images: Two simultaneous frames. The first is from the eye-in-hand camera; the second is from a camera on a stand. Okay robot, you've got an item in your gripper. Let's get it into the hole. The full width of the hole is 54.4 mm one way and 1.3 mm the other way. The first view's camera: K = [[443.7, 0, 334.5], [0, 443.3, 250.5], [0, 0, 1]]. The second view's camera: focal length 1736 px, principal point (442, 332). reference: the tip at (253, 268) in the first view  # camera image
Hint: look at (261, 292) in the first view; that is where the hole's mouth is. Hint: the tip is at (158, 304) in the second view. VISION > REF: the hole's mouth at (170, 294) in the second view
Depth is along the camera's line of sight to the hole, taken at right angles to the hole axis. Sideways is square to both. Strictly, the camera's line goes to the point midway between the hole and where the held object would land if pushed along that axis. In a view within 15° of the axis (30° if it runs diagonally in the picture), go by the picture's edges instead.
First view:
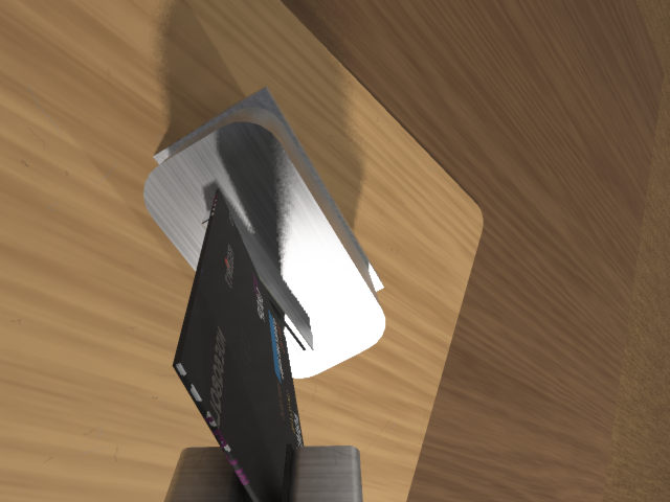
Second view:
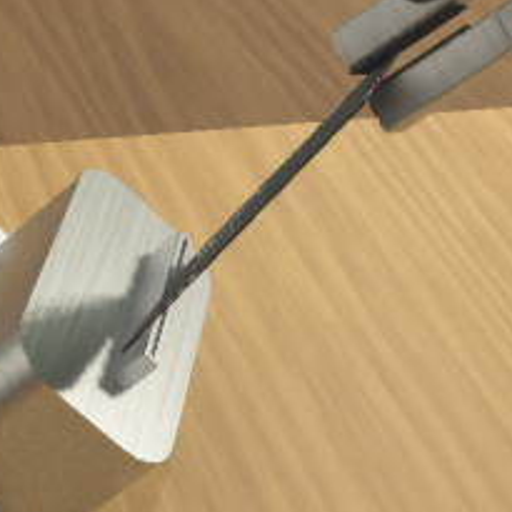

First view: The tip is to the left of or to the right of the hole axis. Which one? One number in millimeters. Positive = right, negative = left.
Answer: -3.6
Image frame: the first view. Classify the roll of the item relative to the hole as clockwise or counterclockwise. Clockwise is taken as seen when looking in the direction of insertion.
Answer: Clockwise
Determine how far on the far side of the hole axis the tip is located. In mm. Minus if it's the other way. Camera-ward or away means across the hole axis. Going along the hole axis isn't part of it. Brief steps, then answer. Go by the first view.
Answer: The first view: tip at (253, 268), hole at (261, 292)
The second view: tip at (158, 304), hole at (170, 294)
Let g be the gap along the axis, d the offset away from the first view's camera, and s the offset to the right in the first view
s ≈ -3.6 mm
In the first view it looks -6.9 mm out along the axis: 0.5 g + 0.87 d + 0.02 s = -6.9
In the second view it looks -3.5 mm out along the axis: 0.88 g + 0.44 d + 0.18 s = -3.5
Solving: g = 1.0 mm, d = -8.4 mm
So: -8.4
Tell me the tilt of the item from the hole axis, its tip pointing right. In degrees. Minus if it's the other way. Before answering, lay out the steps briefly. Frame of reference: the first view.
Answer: Tip at (253, 268)
50 mm back along its center line: (259, 362)
If it were straight, that would be at (234, 377)
The difference has a component of 21.9 px right
At about 4.9 px/mm, that's 21.9 / 4.9 = 4.5 mm
Its rear end leans asin(4.5 / 50) = 5° that way, so its tip points left
So: -5
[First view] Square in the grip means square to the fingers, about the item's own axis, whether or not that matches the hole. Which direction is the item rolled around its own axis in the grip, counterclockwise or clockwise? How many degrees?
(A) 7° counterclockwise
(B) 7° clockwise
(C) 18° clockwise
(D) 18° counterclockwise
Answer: D
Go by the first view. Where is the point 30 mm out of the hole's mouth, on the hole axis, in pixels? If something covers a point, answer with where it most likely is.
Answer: (254, 350)
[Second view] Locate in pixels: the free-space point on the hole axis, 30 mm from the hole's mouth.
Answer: (256, 225)
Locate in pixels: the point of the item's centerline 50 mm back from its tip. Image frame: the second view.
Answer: (289, 168)
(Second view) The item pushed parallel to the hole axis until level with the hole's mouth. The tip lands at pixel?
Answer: (156, 306)
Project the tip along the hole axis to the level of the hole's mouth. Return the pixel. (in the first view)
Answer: (254, 267)
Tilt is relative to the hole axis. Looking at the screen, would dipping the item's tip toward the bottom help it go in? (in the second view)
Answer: No
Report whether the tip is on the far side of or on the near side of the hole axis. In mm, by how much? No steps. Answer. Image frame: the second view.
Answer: Near side, 9.2 mm
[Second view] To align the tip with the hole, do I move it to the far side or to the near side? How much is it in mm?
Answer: Far side, 9.2 mm
